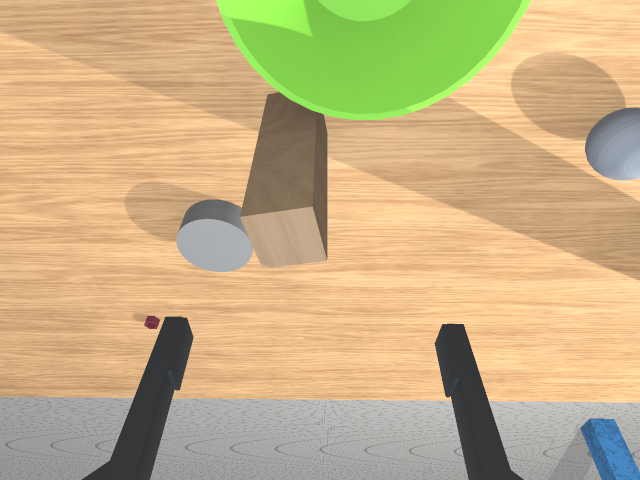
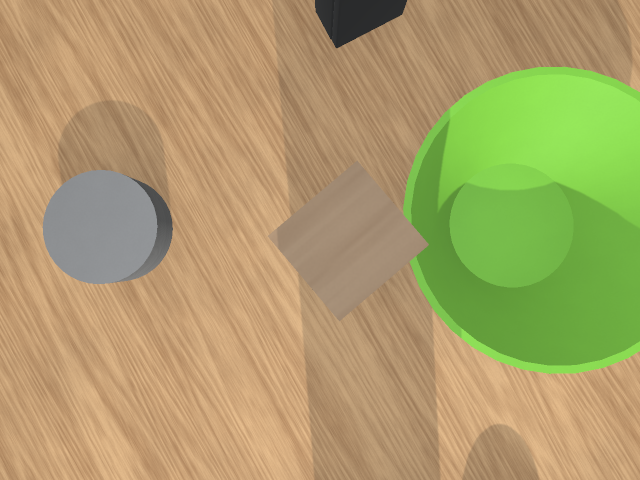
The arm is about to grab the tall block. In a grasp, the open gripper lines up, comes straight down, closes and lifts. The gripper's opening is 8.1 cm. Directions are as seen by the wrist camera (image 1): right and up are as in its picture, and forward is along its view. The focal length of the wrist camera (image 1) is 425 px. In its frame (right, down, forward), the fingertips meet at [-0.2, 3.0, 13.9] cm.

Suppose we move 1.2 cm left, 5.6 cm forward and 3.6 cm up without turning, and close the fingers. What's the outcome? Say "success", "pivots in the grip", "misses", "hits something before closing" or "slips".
success
